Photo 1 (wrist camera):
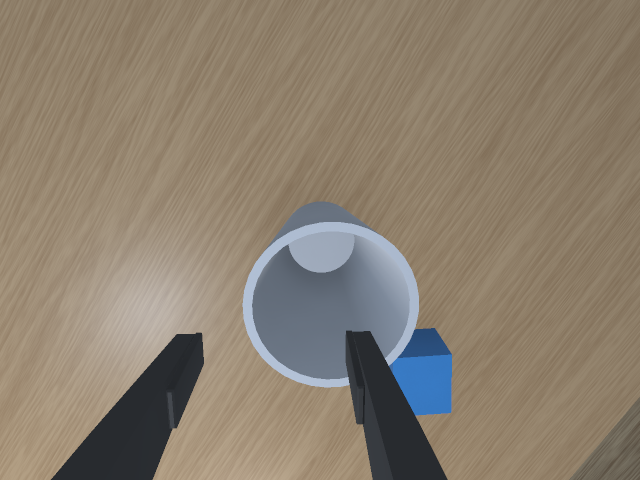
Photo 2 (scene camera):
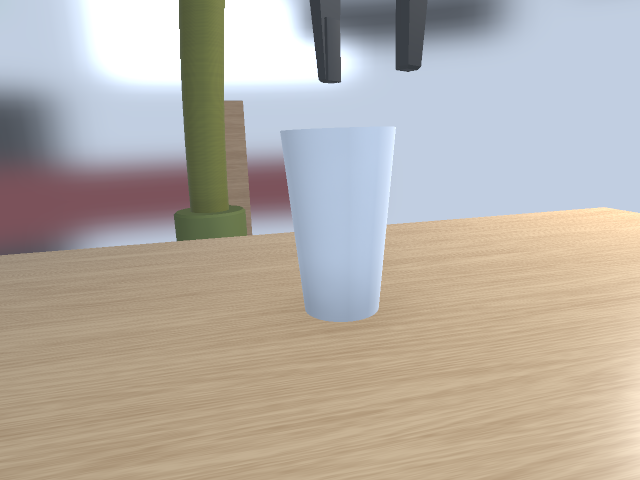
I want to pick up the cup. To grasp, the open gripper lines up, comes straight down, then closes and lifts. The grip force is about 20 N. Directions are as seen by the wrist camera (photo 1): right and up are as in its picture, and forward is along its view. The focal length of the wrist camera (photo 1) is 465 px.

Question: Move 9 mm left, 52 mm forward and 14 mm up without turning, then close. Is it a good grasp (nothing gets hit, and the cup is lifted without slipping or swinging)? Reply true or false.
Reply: true
